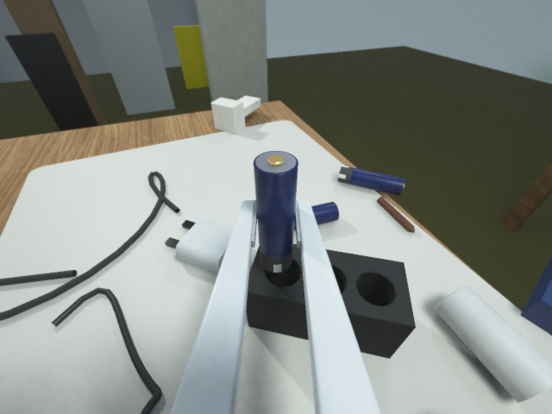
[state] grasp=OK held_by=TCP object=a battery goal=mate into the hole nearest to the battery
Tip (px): [276, 259]
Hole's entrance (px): [283, 270]
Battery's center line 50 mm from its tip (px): [275, 190]
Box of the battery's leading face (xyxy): [260, 247, 292, 273]
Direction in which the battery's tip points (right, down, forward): [0.00, 0.75, 0.67]
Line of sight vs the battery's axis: 36.8°
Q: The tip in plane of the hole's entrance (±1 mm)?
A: No
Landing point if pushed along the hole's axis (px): [276, 266]
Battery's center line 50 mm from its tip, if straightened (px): [276, 190]
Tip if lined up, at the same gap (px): [283, 263]
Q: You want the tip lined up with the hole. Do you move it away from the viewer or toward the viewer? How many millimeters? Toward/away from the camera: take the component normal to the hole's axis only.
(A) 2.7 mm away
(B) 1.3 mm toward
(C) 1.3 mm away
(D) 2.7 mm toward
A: D
